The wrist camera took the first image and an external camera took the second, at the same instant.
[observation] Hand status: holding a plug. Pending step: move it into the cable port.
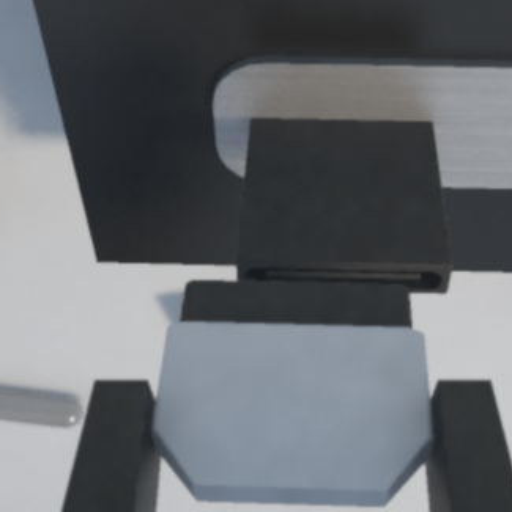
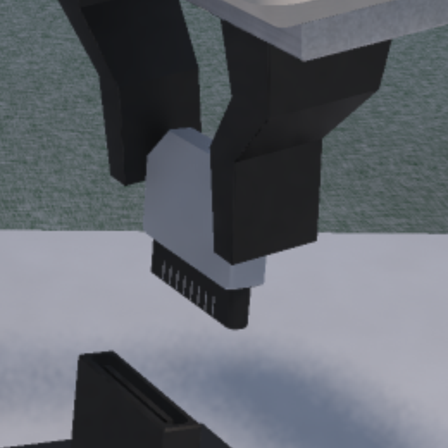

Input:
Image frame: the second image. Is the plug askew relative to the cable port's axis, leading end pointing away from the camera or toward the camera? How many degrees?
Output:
Away, 1.0 degrees
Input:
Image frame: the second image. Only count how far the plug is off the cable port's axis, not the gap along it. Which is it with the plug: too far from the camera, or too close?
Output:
Too far from the camera, 12.7 mm.
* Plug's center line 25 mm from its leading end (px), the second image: x=208, y=160
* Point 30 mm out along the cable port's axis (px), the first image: x=346, y=465
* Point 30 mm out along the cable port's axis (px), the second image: x=155, y=220
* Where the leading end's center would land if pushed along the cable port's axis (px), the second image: x=189, y=364
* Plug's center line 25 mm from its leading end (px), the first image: x=291, y=474
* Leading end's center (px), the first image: x=297, y=289
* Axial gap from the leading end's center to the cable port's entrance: 12.5 mm
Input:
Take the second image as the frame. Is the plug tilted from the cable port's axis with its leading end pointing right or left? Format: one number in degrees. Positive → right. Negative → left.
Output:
1.8
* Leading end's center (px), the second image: x=197, y=298
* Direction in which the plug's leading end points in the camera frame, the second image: [0.00, 0.90, 0.43]
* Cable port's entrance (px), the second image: x=137, y=387
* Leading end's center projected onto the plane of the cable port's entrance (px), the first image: x=299, y=219
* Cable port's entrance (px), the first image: x=343, y=279
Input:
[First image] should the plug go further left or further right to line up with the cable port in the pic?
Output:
further right
